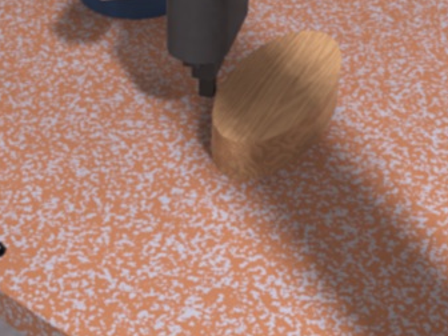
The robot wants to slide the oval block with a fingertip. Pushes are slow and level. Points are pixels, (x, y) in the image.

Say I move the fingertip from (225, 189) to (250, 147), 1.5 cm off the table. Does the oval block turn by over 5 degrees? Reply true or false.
false
